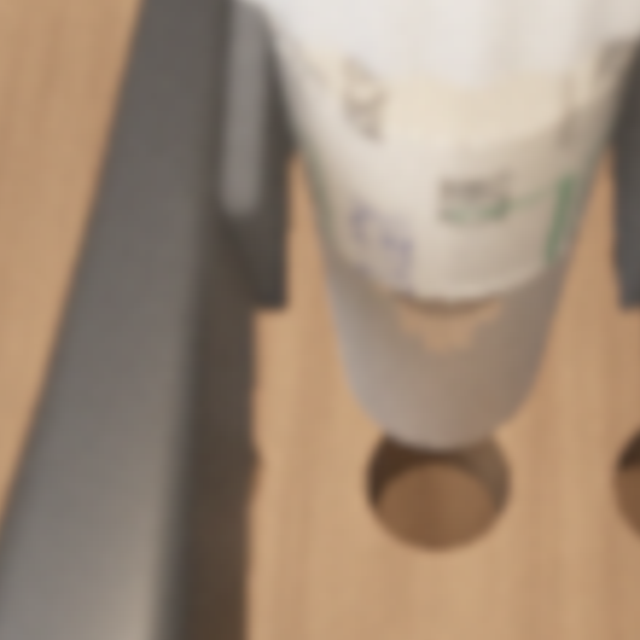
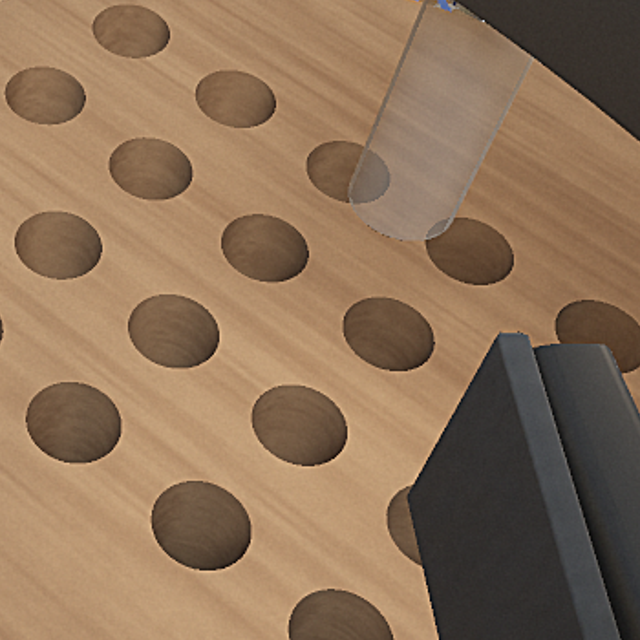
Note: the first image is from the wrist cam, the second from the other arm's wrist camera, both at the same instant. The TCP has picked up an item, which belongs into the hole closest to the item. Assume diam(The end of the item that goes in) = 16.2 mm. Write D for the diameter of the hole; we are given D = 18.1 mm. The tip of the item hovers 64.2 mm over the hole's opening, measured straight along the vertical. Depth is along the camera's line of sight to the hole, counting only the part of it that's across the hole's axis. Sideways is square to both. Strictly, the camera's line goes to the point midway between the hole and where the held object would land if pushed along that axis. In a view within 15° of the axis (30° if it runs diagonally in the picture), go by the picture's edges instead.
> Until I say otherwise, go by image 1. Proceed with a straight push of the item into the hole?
Yes. It's lined up and straight, so push it straight in.
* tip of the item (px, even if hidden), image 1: (441, 354)
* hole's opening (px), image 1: (437, 481)
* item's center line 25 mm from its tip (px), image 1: (445, 263)
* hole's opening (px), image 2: (299, 424)
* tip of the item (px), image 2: (399, 204)
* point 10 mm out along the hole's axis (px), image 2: (312, 395)
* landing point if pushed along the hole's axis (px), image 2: (299, 425)
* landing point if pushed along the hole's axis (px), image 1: (436, 481)
